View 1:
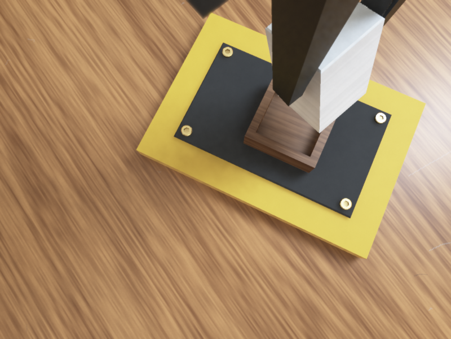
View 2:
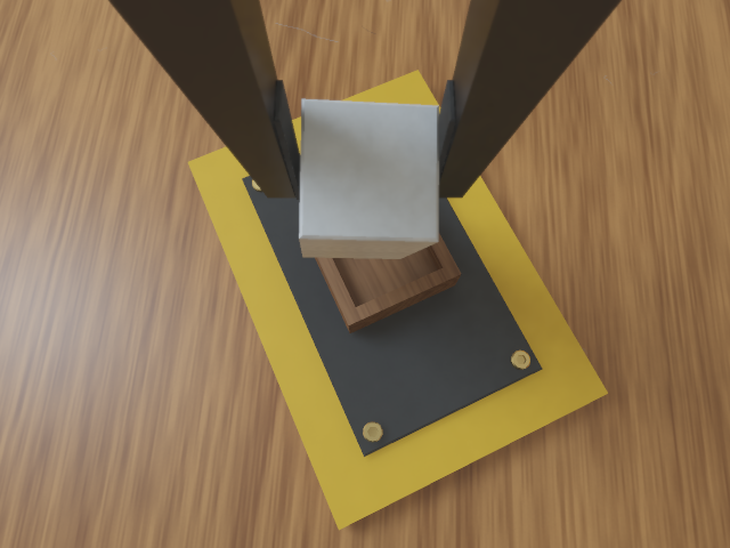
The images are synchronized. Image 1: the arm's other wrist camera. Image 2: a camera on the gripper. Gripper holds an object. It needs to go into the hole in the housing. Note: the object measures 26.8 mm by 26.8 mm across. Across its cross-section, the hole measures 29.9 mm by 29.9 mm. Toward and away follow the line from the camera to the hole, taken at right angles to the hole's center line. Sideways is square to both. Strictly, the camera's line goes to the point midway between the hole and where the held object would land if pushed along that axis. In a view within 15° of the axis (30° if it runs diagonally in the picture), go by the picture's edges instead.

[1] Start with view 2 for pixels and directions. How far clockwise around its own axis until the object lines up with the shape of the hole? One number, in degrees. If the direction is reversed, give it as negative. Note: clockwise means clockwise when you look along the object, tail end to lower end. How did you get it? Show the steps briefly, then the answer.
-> Across its lower end, its midline runs from [305, 208] to [398, 211]
Matched to the hole, that would run from [309, 228] to [394, 192]
So it's rolled about 25° clockwise
Answer: -25

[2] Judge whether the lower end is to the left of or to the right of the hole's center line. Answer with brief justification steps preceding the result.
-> Lower end at [352, 210], hole at [378, 245]
Gap along the axis ≈ 22.2 mm
Pushed straight in, it lands at [354, 238]
Its miss has a component of 24.7 px to the left
Scale that way ≈ 3.17 px/mm
Offset = 24.7 / 3.17 = 7.8 mm
Answer: Left

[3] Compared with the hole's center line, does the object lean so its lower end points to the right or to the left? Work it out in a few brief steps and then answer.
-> Lower end at [352, 210]
30 mm back along its center line: [362, 187]
If it were straight, that would be at [348, 154]
The difference has a component of 14.0 px to the right
At about 4.51 px/mm, that's 14.0 / 4.51 = 3.1 mm
Its tail end leans asin(3.1 / 30) = 6° that way, so its lower end points to the left
Answer: Left

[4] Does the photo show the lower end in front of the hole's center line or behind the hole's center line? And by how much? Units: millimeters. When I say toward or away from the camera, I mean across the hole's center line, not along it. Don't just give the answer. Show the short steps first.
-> View 2: lower end at [352, 210], hole at [378, 245]
View 1: lower end at [320, 95], hole at [294, 118]
Let g be the gap along the axis, d the offset away from view 2's camera, and s the offset to the right in view 2
s ≈ -7.8 mm
In view 2 it looks 9.4 mm out along the axis: 0.35 g + 0.94 d + 0.06 s = 9.4
In view 1 it looks 14.6 mm out along the axis: 0.39 g - 0.33 d - 0.86 s = 14.6
Solving: g = 22.1 mm, d = 2.3 mm
Answer: Behind, 2.3 mm

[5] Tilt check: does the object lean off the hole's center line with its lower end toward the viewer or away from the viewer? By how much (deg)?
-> Away, 14°

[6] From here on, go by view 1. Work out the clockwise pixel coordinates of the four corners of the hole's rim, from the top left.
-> [279, 82], [332, 105], [310, 156], [255, 132]

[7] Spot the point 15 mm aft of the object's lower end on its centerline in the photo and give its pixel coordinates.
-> [320, 76]

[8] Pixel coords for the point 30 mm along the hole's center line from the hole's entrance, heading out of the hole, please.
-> [308, 94]

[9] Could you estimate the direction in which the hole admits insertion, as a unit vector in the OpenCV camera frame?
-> [0.00, 0.20, 0.98]

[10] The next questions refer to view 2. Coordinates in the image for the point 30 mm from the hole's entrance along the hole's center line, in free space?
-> [381, 206]

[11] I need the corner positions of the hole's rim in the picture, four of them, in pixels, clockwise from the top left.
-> [316, 224], [400, 188], [443, 267], [355, 307]

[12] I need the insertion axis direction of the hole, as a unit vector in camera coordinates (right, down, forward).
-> [0.00, 0.30, 0.96]

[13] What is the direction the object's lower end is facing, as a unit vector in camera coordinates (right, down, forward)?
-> [-0.10, 0.05, 0.99]

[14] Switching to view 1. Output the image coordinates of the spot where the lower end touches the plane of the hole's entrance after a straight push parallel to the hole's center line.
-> [308, 113]
